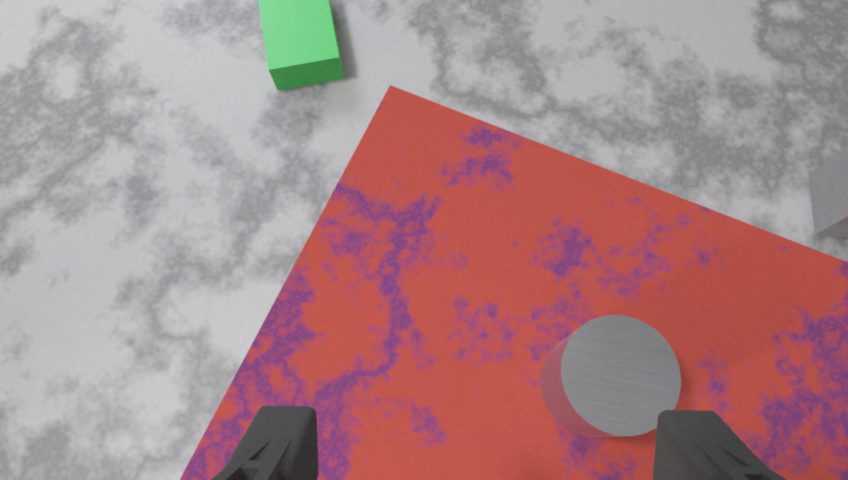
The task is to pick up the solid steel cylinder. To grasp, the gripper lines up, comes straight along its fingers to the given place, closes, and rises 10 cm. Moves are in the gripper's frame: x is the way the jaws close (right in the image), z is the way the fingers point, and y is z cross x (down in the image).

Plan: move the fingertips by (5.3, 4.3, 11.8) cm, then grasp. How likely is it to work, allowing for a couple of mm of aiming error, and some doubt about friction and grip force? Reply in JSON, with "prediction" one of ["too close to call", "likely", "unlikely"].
{"prediction": "likely"}

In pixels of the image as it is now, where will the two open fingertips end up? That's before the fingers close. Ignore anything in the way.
(513, 383) and (674, 385)

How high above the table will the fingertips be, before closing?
3.0 cm
